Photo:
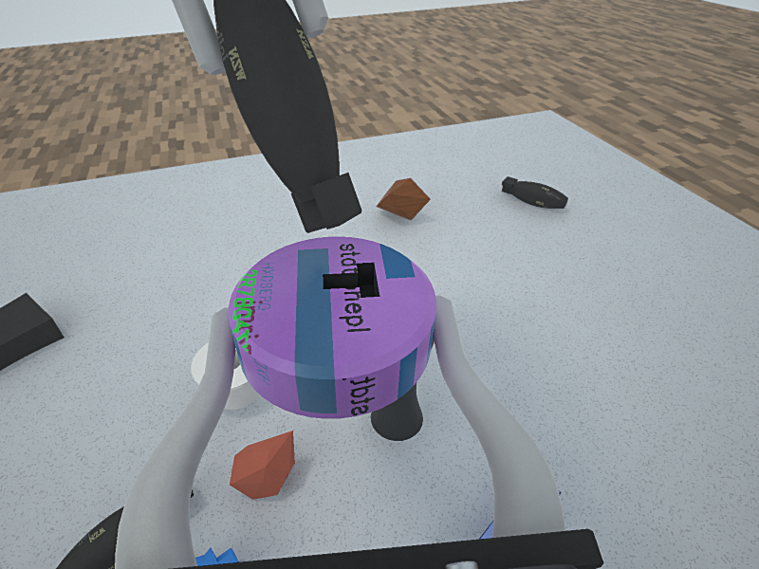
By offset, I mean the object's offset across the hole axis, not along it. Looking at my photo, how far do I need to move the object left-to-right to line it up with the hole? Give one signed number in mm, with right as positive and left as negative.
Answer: +4.2 mm

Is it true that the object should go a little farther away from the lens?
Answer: No

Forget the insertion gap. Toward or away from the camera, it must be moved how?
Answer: Toward the camera

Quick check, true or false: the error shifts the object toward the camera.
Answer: False

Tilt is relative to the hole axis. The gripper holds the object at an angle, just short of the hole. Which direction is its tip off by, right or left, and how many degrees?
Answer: Right, 18 degrees

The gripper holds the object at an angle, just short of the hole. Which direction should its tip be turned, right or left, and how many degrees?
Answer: Left, 18 degrees

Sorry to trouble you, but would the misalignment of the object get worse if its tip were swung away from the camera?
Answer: No

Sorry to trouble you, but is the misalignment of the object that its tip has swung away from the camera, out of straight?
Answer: No
